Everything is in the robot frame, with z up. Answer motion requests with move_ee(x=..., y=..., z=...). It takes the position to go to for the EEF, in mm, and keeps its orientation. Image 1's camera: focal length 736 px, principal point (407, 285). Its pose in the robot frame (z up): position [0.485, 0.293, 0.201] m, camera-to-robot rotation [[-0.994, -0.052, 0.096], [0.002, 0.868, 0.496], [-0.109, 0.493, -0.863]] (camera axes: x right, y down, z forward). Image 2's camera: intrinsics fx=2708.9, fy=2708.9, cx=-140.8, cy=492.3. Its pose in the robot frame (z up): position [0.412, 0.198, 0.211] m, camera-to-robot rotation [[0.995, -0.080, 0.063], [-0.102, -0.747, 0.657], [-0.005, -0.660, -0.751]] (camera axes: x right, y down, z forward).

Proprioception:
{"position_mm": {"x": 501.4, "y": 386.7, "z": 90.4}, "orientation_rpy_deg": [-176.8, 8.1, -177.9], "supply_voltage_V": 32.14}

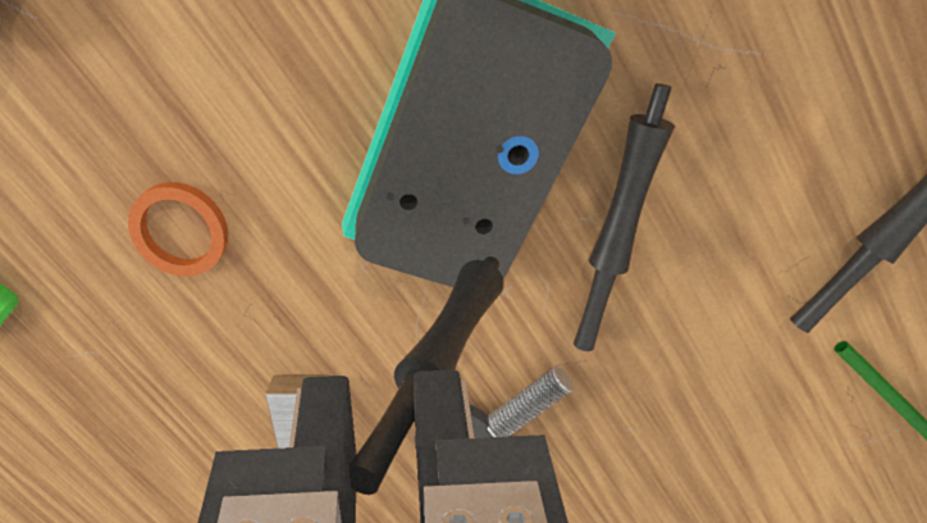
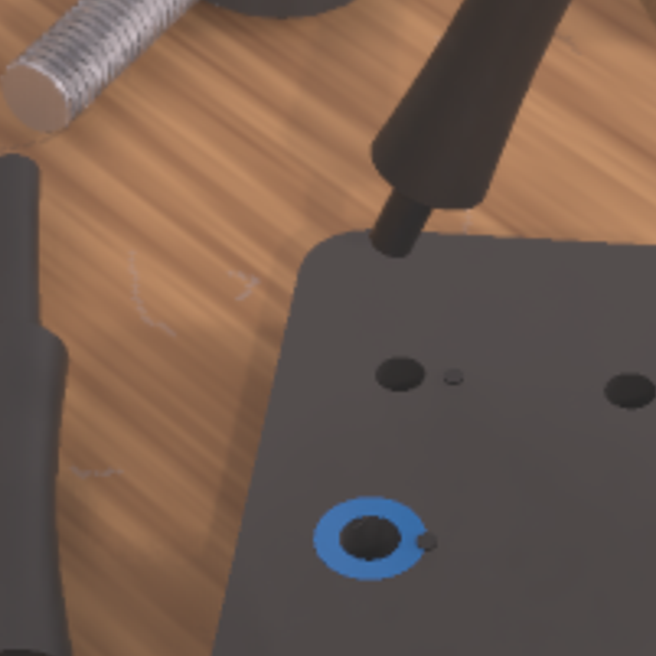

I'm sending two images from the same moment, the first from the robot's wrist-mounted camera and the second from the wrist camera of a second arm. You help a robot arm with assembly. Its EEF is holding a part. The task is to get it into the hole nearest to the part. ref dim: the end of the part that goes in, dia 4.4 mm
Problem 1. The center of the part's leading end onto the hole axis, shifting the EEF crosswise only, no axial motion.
move_ee(x=501.6, y=384.0, z=90.6)
